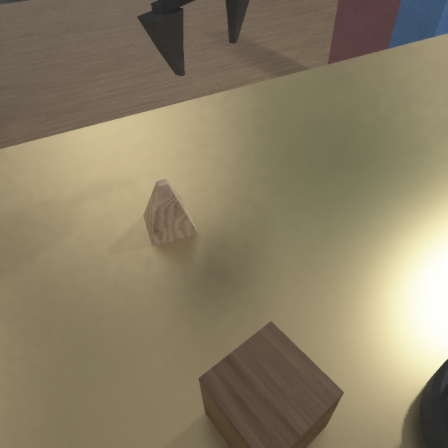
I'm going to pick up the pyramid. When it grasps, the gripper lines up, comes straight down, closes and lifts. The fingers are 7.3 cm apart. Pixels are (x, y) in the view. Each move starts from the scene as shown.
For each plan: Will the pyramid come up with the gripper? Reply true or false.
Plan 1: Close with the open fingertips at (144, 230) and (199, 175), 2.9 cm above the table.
false
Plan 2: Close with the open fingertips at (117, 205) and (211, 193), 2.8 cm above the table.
true
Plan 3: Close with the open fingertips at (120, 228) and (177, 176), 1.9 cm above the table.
false
